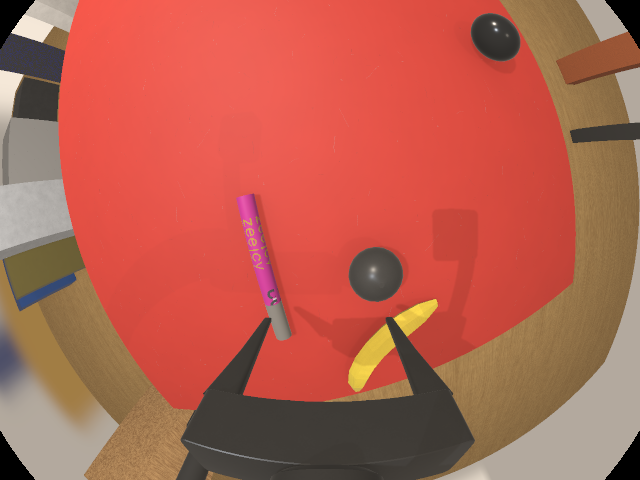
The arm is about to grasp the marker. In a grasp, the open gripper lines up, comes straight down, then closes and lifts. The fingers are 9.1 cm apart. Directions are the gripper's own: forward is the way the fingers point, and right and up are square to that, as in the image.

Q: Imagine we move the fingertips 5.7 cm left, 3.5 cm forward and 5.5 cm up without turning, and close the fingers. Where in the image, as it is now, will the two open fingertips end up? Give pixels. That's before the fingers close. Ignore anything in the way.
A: [216, 243] and [314, 242]

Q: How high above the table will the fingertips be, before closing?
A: 0.7 cm

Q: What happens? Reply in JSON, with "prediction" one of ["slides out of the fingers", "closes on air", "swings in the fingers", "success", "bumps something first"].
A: {"prediction": "success"}
